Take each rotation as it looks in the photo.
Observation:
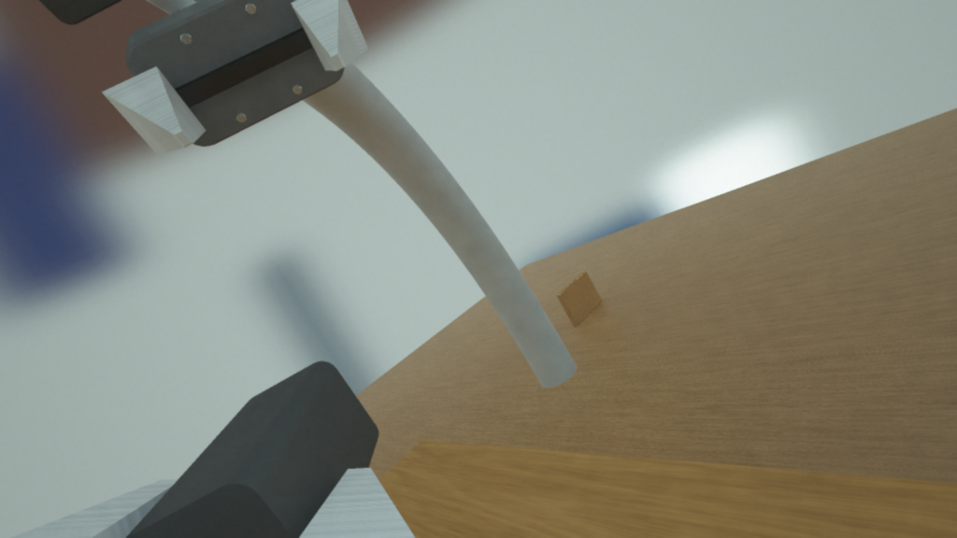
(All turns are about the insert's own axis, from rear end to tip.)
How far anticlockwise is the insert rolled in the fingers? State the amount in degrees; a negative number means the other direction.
27
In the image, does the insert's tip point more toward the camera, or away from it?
Away
